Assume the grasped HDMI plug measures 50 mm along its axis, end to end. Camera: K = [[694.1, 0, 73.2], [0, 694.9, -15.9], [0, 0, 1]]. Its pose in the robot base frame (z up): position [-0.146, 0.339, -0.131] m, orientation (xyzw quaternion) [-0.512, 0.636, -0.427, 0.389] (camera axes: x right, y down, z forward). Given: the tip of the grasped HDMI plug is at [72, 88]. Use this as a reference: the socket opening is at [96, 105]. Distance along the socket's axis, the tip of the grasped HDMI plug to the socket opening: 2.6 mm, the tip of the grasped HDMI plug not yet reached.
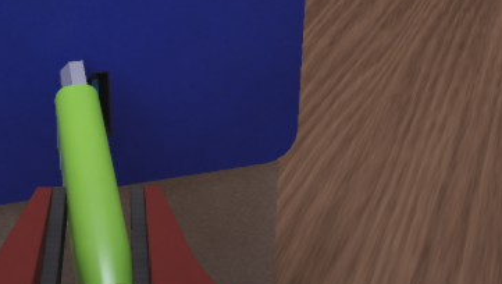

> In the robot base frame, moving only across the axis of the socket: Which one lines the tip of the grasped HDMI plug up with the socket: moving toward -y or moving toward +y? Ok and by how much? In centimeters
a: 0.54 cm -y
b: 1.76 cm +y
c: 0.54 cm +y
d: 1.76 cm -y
a
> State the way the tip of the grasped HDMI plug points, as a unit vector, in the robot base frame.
[0.97, -0.07, 0.23]
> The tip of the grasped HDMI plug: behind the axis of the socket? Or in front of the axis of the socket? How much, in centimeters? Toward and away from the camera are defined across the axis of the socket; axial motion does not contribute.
0.75 cm in front
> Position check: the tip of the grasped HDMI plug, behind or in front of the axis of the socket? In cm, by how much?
0.75 cm in front
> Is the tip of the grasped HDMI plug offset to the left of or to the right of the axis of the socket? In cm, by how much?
0.34 cm left
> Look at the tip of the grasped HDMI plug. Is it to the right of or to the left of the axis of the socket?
left
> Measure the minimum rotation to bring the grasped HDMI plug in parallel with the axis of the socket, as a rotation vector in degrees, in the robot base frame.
[0, 13, 4]
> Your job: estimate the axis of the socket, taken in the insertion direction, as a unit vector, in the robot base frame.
[1.00, 0.00, 0.00]
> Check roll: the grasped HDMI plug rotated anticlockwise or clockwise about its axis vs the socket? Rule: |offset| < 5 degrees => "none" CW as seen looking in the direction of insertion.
none
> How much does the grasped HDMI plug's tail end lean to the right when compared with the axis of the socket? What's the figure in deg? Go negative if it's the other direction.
-8
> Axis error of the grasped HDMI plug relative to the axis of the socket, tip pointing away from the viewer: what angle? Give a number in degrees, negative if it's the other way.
-11
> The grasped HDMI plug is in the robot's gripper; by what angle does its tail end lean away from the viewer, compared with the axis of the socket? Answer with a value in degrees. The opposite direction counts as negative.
11
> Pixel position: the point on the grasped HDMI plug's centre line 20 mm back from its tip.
[84, 161]
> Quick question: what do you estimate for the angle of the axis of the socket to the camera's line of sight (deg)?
31
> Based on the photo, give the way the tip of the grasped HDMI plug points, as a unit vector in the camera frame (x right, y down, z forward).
[-0.11, -0.53, 0.84]
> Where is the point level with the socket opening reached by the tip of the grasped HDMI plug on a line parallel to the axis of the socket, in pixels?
[69, 82]
